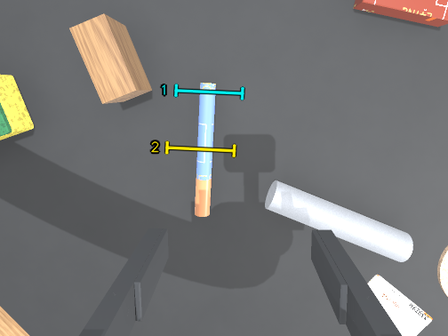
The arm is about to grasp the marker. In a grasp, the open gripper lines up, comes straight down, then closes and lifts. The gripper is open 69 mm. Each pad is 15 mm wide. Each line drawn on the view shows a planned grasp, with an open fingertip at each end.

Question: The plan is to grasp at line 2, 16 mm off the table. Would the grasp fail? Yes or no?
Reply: Yes
